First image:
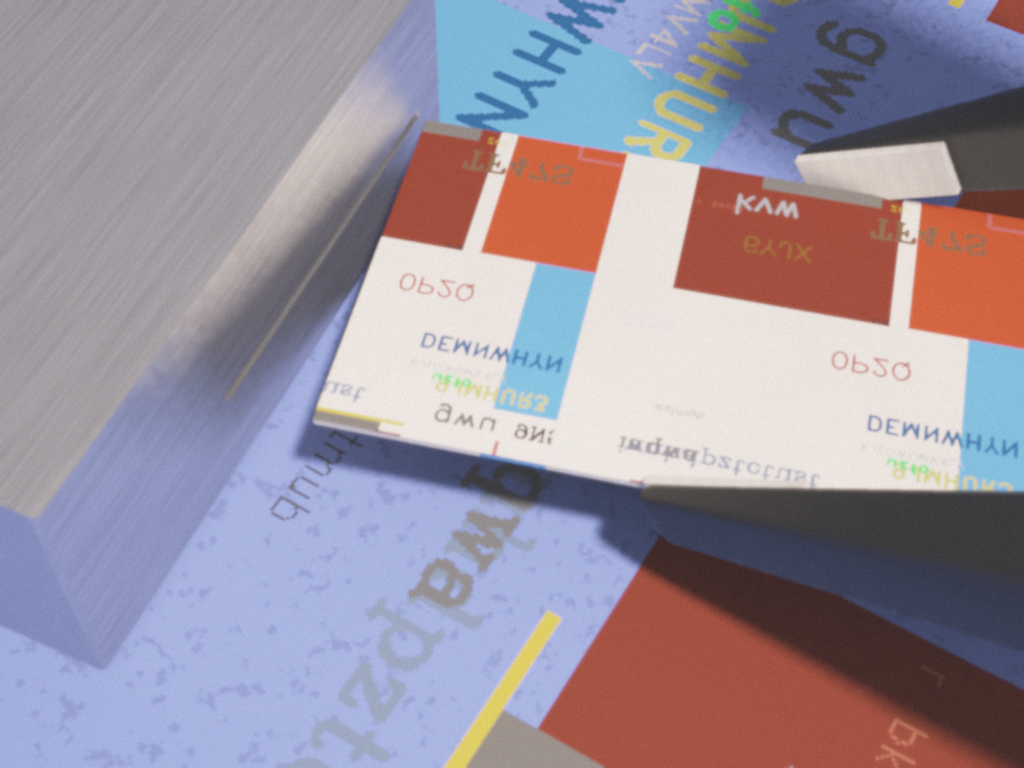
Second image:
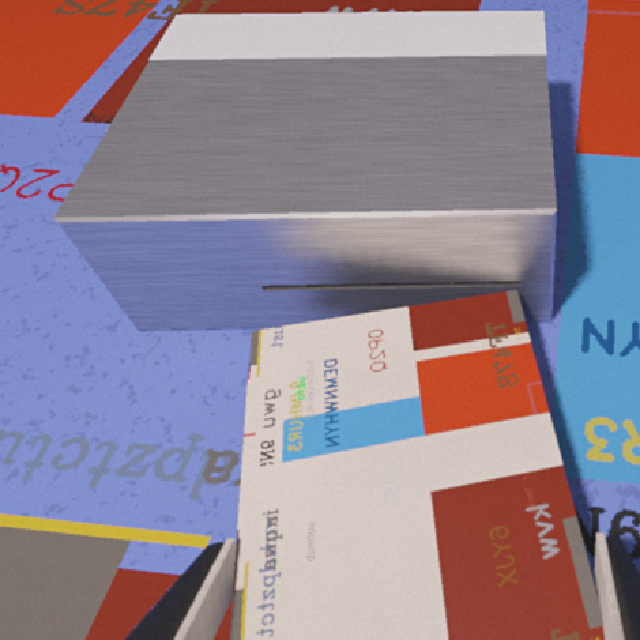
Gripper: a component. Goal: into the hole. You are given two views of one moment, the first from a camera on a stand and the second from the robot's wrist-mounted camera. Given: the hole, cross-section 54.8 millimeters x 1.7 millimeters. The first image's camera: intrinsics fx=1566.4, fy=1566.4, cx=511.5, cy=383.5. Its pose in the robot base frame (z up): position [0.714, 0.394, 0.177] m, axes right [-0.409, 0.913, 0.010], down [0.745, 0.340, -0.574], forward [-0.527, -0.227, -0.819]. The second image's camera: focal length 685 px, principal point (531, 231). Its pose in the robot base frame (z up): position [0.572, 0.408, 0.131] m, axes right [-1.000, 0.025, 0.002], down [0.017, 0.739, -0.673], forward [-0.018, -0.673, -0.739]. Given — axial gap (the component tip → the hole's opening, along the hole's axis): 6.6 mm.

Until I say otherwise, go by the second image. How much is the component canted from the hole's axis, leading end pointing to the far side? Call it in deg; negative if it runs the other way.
+3
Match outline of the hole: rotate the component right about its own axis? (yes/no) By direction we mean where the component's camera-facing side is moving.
No
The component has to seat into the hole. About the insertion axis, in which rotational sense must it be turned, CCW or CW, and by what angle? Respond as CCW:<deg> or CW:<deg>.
CCW:2
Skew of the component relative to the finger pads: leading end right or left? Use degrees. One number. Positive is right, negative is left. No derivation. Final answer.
-11
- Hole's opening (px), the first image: (329, 245)
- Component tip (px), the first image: (373, 260)
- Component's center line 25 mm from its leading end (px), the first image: (556, 293)
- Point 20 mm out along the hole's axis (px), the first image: (464, 294)
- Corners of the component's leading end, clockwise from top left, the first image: (422, 126), (423, 131), (315, 414), (315, 410)
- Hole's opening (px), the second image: (392, 285)
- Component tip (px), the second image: (388, 310)
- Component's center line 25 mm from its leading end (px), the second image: (399, 419)
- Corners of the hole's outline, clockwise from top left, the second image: (264, 285), (517, 281), (518, 286), (266, 290)
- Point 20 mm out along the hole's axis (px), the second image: (380, 367)
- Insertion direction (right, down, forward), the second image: [-0.02, -0.74, 0.67]
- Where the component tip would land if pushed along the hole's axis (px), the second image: (392, 285)
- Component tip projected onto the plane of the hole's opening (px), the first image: (329, 244)
